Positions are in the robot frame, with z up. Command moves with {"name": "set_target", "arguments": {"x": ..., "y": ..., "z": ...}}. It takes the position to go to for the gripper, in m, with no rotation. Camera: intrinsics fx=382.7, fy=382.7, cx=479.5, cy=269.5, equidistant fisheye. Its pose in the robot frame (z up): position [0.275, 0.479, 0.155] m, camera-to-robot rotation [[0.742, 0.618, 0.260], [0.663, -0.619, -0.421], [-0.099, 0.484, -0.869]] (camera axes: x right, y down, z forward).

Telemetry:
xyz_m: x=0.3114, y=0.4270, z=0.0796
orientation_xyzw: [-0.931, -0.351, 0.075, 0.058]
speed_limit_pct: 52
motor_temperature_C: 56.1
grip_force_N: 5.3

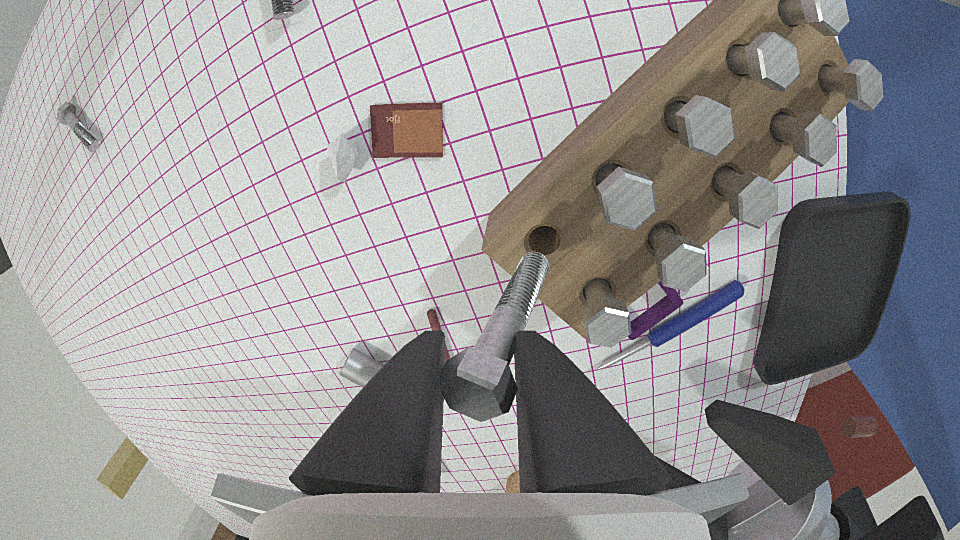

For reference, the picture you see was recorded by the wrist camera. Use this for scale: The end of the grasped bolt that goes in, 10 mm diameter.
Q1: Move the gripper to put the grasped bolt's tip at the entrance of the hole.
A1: {"name": "set_target", "arguments": {"x": 0.3122, "y": 0.4313, "z": 0.0683}}
